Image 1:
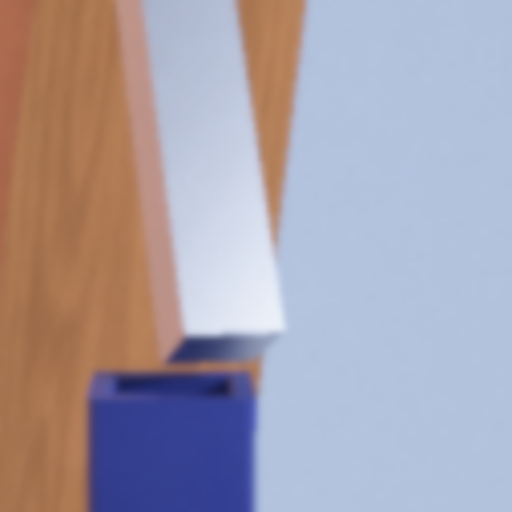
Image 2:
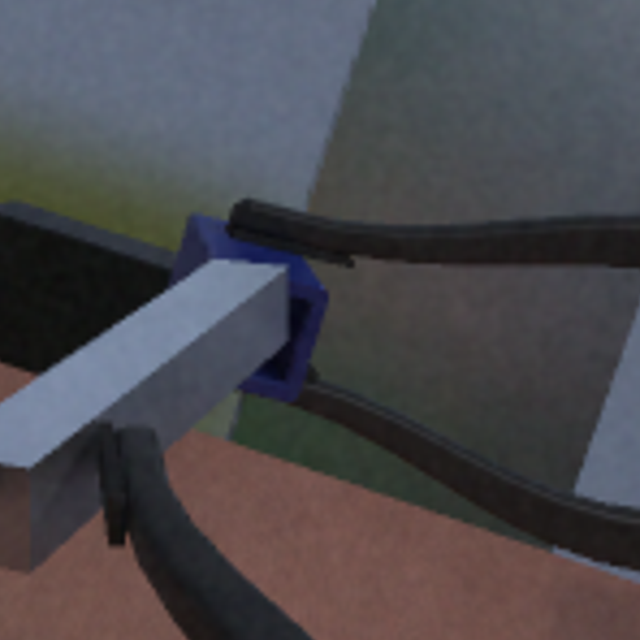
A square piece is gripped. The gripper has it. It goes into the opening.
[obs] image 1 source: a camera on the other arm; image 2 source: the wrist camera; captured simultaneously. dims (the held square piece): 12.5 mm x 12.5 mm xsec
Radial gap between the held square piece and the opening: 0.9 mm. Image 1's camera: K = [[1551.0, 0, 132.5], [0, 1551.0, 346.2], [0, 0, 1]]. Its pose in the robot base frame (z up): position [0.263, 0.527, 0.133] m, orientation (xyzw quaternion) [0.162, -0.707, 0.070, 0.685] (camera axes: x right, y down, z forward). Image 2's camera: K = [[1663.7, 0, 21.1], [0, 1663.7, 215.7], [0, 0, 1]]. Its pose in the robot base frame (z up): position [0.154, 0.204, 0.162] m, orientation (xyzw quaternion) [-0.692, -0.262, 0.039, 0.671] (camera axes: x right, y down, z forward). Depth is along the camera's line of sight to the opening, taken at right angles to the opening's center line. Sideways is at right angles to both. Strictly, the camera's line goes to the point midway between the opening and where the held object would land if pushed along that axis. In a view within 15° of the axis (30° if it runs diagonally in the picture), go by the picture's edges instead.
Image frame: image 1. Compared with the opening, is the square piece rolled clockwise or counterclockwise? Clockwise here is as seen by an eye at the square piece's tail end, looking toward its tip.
counterclockwise
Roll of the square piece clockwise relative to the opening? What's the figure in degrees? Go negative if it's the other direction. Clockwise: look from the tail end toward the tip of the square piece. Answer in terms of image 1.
-16
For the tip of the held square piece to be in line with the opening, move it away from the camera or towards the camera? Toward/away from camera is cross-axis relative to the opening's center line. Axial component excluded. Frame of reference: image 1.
towards
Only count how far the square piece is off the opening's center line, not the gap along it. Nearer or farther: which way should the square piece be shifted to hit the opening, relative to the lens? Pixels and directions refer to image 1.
Nearer
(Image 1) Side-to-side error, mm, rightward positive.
6 mm
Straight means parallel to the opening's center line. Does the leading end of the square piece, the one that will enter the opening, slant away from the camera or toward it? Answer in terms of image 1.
toward
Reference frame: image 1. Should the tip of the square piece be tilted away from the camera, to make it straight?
Yes
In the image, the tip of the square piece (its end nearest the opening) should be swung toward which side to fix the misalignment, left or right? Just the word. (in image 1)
left
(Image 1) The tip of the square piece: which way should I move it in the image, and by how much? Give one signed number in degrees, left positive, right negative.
7°
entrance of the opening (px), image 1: (171, 384)
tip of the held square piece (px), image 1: (221, 348)
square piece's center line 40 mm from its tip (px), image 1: (182, 59)
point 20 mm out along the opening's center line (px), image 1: (172, 221)
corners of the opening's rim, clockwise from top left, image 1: (115, 373), (227, 374), (232, 395), (111, 394)
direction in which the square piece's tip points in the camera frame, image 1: [0.11, 0.95, -0.29]
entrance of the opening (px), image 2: (255, 333)
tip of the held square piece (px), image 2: (250, 300)
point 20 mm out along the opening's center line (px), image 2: (274, 371)
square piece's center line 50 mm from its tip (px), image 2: (131, 393)
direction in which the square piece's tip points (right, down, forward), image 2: [0.44, -0.21, 0.87]
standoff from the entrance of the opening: 4 mm
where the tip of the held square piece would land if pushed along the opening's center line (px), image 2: (246, 293)
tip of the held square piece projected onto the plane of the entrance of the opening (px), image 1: (221, 379)
